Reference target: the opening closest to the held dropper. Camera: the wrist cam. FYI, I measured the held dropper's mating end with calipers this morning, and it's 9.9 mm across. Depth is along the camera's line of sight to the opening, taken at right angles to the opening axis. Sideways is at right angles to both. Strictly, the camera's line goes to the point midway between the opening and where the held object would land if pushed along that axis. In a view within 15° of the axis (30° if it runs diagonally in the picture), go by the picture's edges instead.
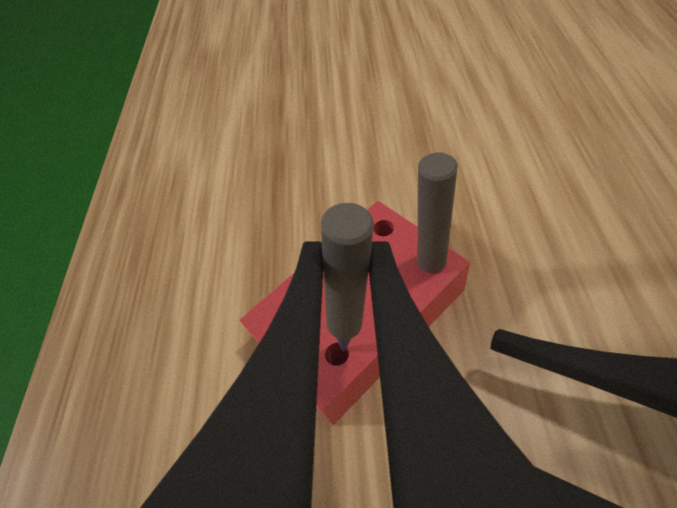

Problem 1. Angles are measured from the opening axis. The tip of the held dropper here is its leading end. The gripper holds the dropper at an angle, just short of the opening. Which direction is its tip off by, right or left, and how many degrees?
Left, 8 degrees

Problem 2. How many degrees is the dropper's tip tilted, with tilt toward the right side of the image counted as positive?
-8°

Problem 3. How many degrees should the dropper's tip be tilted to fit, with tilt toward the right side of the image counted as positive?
8°

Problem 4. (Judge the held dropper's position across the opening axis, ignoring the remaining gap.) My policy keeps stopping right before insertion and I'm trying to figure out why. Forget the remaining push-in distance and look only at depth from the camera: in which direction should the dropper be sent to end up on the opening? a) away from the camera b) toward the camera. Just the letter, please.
b

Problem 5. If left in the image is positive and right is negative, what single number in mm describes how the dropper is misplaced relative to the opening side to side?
-3.5 mm

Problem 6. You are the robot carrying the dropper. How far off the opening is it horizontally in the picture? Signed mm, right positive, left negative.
+3.5 mm

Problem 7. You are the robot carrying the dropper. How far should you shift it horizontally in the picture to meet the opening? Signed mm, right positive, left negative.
-3.5 mm

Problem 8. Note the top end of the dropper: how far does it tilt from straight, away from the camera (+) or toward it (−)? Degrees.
-4°

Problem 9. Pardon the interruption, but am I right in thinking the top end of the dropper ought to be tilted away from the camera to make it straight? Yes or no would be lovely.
Yes

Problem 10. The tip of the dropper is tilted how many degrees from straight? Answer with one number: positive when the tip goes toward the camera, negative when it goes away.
-4°
